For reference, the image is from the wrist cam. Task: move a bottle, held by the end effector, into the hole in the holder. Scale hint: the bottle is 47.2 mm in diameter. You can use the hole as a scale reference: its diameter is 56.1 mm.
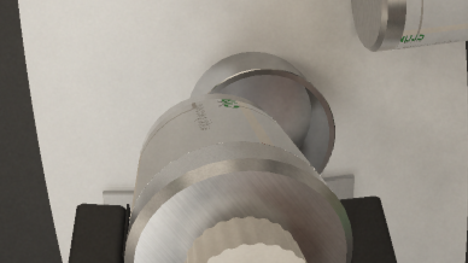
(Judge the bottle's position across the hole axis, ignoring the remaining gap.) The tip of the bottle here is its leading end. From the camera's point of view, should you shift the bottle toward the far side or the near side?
The far side

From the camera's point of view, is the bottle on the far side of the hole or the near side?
The near side

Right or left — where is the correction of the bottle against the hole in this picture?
Right

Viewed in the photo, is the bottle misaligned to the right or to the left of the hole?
Left

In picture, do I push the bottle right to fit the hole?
Yes

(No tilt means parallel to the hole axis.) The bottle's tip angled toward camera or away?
away

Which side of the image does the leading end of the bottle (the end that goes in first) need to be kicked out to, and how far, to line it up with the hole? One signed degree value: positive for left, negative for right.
-3°

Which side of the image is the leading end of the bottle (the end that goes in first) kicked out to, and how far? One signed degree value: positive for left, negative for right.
3°
